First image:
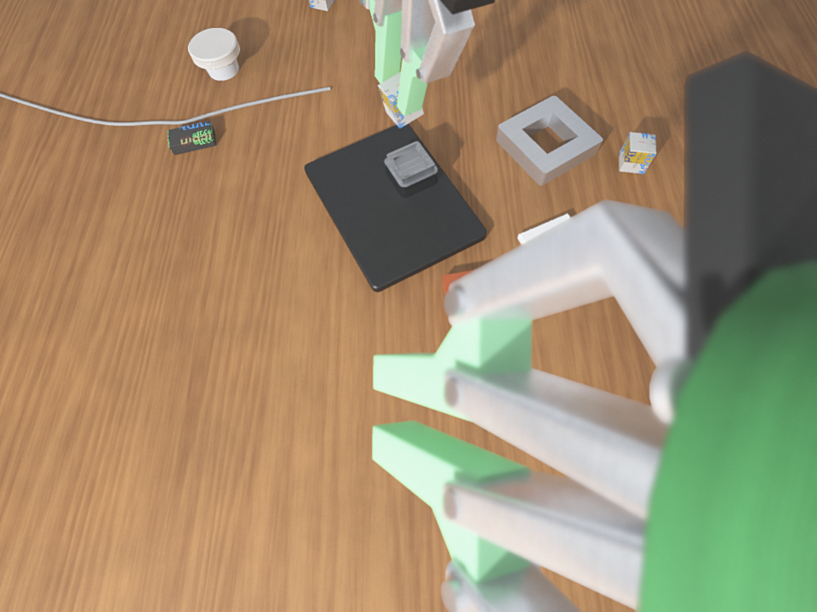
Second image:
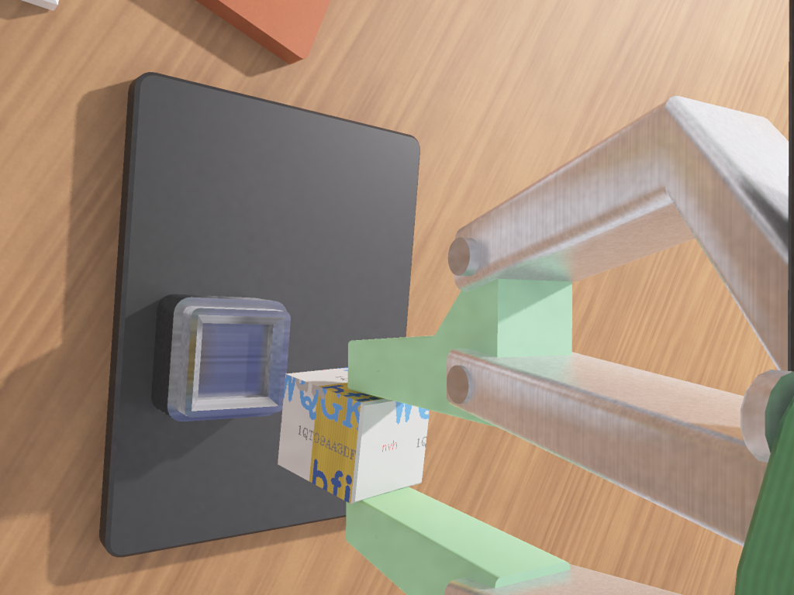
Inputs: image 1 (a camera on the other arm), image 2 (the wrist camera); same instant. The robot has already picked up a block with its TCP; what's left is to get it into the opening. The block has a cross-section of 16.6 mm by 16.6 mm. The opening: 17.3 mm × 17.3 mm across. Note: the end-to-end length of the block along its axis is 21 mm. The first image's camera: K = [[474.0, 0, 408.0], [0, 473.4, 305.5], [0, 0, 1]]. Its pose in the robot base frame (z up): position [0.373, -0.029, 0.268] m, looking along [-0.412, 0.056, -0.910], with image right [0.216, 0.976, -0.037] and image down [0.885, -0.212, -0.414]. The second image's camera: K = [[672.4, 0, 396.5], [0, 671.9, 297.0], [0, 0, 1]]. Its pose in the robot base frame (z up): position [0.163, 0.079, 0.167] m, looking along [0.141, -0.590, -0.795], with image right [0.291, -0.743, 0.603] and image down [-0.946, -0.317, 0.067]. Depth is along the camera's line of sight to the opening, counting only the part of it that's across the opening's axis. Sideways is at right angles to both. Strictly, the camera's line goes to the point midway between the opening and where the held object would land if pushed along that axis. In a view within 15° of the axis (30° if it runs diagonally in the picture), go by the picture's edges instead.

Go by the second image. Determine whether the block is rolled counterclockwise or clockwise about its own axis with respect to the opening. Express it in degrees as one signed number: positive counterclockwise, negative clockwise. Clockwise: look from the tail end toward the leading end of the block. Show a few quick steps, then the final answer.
Across its leading end, its midline runs from x=312, y=453 to x=320, y=371
Matched to the opening, that would run from x=311, y=453 to x=321, y=371
So it's rolled about 2° counterclockwise
Answer: 2

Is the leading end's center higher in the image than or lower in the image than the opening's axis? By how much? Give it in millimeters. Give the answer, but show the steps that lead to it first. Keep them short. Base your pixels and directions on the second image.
Leading end at x=316, y=412, opening at x=240, y=362
Gap along the axis ≈ 35.1 mm
Pushed straight in, it lands at x=238, y=381
Its miss has a component of 18.6 px toward the bottom of the picture
Scale that way ≈ 4.45 px/mm
Offset = 18.6 / 4.45 = 4.2 mm
Answer: 4.2 mm lower

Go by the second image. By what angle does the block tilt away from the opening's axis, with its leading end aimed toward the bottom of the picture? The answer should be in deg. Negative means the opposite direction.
-1

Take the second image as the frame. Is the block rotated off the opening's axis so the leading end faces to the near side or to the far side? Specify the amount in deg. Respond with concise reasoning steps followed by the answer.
If it were straight, the block would be seen about 33° from end-on
It's seen about 43° from end-on
Its tail end leans 43 - 33 = 10° to the far side, so its leading end points to the near side
Answer: 10 deg to the near side
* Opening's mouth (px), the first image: x=410, y=159
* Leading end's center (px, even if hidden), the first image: x=405, y=113
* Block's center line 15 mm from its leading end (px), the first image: x=399, y=93
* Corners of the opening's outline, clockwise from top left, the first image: x=392, y=156, x=415, y=145, x=428, y=163, x=405, y=174
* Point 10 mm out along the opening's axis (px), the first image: x=410, y=149
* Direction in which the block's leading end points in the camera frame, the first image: [0.20, 0.40, 0.89]
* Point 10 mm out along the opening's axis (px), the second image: x=259, y=369
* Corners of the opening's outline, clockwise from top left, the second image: x=206, y=323, x=277, y=325, x=271, y=398, x=200, y=401
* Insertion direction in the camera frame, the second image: [-0.60, -0.07, 0.80]
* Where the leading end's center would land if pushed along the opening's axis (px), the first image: x=407, y=155

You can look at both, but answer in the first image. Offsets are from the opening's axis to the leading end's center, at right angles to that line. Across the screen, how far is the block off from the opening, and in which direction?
1.9 mm to the left

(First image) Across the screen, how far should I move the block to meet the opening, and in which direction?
1.9 mm to the right
